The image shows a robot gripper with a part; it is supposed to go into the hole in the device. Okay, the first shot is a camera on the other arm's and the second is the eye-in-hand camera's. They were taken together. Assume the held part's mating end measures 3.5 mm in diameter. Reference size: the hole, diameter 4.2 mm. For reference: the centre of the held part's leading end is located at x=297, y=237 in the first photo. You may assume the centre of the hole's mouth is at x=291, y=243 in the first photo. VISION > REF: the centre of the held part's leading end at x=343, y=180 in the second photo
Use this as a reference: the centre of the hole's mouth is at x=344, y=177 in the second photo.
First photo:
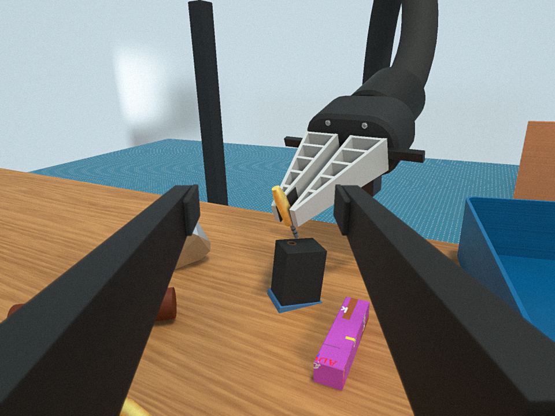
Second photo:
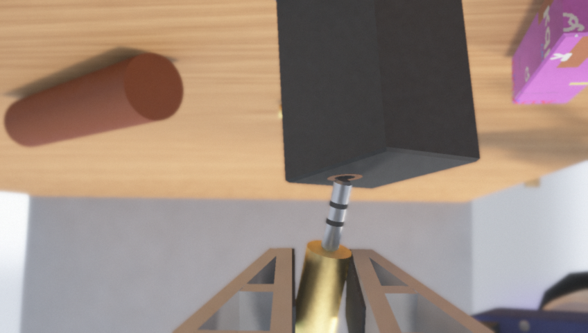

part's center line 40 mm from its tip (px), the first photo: x=278, y=193
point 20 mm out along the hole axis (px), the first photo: x=294, y=217
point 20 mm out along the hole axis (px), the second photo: x=351, y=278
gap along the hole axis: 2.1 mm
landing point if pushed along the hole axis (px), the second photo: x=342, y=169
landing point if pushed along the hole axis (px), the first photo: x=296, y=239
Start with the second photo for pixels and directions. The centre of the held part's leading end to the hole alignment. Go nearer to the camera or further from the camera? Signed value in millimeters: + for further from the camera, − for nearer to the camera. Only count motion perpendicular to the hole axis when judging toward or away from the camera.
8.3
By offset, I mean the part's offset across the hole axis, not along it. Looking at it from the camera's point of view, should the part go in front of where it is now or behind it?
behind
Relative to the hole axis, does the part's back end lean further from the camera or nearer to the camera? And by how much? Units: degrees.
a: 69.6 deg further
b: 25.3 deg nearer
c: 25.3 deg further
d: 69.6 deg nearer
c
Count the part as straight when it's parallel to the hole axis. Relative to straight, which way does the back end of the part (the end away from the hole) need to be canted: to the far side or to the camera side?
Camera side
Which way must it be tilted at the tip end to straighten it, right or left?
left
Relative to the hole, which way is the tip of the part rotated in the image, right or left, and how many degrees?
Right, 15.3 degrees
